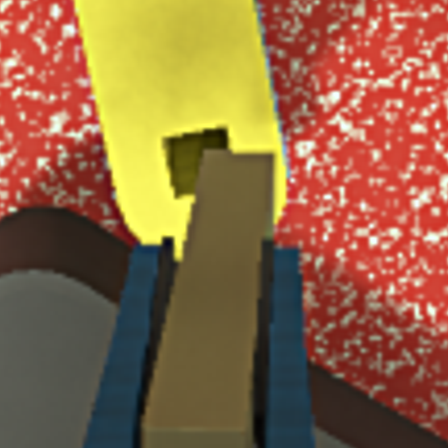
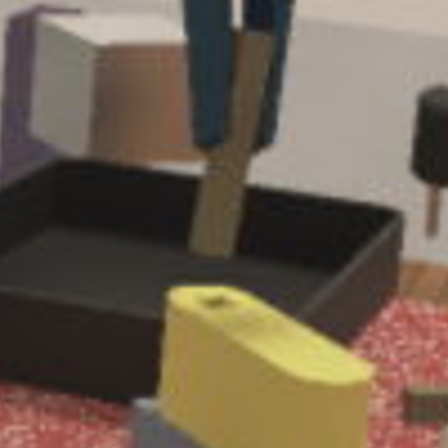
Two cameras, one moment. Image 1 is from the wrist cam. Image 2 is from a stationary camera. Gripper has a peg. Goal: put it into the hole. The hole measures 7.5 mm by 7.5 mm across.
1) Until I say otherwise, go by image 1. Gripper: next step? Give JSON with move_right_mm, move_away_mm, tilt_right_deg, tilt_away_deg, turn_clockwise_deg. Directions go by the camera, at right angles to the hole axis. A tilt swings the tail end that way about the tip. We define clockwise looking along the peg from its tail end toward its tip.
{"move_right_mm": -3.8, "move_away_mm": 1.4, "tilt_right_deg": 9, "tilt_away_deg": -4, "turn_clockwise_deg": -10}
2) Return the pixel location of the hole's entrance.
(200, 162)
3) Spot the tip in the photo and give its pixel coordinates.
(240, 181)
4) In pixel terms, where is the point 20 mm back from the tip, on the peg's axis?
(225, 276)
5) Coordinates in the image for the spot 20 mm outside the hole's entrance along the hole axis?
(210, 230)
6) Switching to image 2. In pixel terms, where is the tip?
(209, 252)
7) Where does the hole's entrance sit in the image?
(217, 302)
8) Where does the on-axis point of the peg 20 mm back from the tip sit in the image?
(227, 161)
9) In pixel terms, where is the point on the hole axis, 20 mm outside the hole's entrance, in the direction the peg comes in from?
(225, 214)
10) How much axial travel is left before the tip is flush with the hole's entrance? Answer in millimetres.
12.0 mm
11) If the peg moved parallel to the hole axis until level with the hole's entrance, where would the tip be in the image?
(205, 305)
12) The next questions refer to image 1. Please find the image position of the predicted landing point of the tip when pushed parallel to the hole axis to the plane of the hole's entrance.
(231, 144)
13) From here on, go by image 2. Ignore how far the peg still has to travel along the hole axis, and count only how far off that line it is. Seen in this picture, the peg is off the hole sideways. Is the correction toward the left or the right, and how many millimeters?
Toward the right, 2.6 mm
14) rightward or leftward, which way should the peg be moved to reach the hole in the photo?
rightward
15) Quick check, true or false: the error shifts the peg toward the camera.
True
